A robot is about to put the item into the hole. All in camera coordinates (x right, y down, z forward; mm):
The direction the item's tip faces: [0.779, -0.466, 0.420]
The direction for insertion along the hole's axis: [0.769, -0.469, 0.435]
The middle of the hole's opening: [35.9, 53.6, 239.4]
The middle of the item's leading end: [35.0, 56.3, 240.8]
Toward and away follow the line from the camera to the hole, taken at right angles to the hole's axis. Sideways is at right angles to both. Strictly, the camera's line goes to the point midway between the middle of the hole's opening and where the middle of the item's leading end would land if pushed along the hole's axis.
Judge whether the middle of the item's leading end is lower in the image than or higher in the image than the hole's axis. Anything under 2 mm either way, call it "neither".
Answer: neither

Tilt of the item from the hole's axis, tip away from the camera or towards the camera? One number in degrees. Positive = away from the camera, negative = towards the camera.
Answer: -1

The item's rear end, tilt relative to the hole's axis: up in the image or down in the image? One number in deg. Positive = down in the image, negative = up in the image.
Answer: -1

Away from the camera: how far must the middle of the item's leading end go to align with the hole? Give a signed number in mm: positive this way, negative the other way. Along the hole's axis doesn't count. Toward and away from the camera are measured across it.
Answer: -3
